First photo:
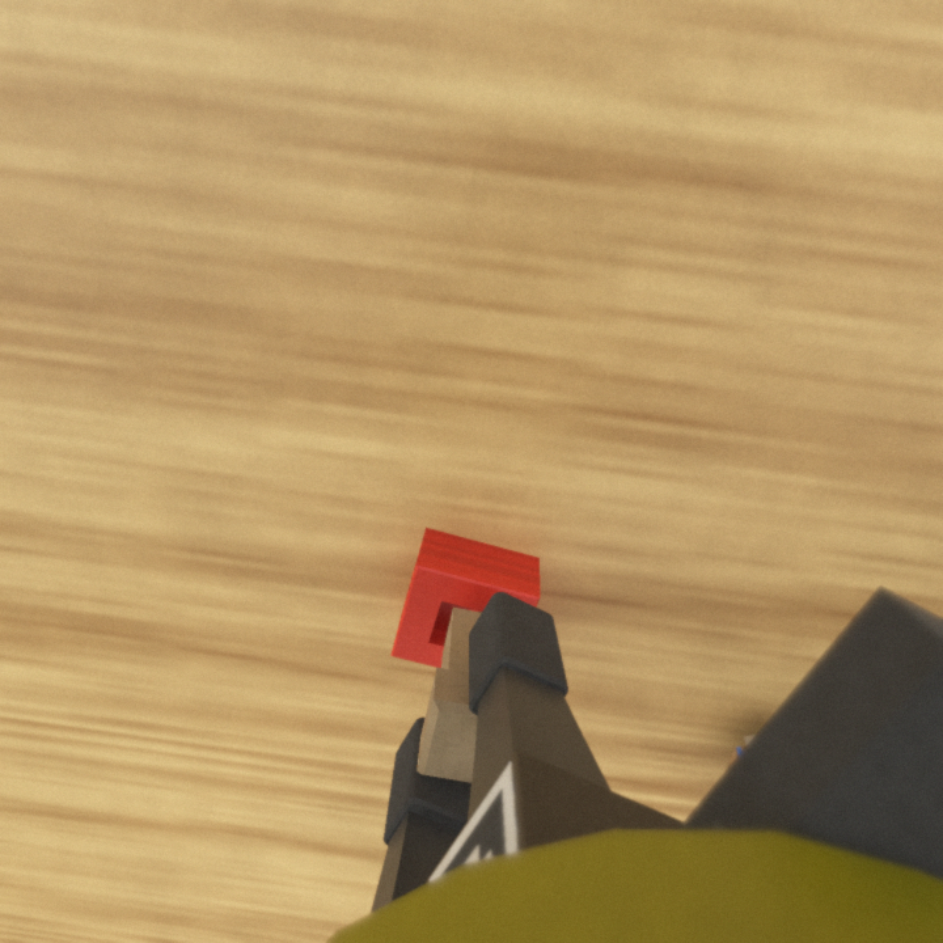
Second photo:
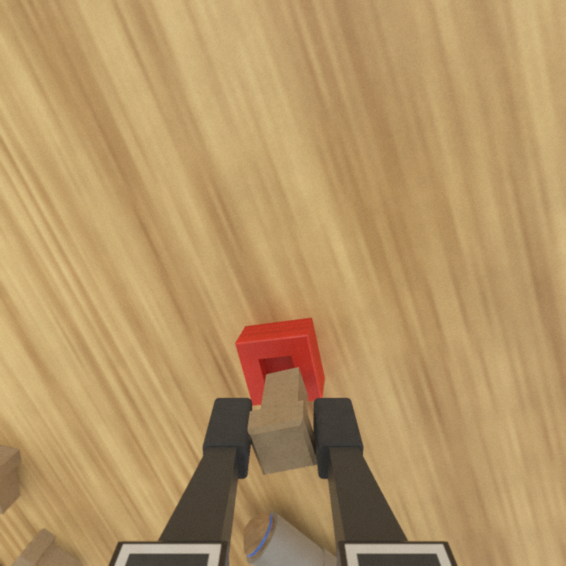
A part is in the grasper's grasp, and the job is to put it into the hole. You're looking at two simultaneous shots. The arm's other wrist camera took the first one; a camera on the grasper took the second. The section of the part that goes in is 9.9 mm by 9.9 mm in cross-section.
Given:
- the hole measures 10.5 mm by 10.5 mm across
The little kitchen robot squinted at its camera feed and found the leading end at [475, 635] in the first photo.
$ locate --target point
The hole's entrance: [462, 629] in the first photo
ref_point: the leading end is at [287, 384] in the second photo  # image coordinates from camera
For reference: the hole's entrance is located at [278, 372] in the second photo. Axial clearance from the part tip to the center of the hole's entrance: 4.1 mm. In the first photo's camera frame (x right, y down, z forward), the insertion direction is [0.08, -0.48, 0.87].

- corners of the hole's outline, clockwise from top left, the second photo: [258, 359], [291, 355], [298, 385], [266, 388]
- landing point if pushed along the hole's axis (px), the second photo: [289, 377]
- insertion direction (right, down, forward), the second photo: [0.18, -0.33, 0.93]
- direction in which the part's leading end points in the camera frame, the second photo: [0.05, -0.34, 0.94]
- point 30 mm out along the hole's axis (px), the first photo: [443, 772]
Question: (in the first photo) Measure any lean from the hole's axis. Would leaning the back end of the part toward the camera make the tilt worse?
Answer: Yes
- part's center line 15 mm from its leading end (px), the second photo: [284, 418]
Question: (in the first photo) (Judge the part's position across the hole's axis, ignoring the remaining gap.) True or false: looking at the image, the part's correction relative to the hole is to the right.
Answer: False
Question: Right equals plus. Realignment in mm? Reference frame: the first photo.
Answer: -2.5 mm
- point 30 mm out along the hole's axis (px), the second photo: [254, 441]
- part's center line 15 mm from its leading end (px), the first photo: [474, 694]
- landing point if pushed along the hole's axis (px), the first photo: [477, 620]
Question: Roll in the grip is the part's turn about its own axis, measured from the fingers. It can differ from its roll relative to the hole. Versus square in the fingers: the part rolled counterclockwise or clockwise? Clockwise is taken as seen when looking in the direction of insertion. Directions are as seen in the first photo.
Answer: counterclockwise
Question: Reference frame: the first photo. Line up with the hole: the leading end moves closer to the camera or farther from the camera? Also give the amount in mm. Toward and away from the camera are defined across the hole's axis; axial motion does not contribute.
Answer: 2.7 mm farther
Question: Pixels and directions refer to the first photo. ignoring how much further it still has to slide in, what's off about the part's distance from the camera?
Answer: it's too close
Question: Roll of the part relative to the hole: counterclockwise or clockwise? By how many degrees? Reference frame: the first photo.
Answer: 4 degrees counterclockwise
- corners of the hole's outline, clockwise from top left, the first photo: [441, 600], [497, 615], [482, 656], [428, 642]
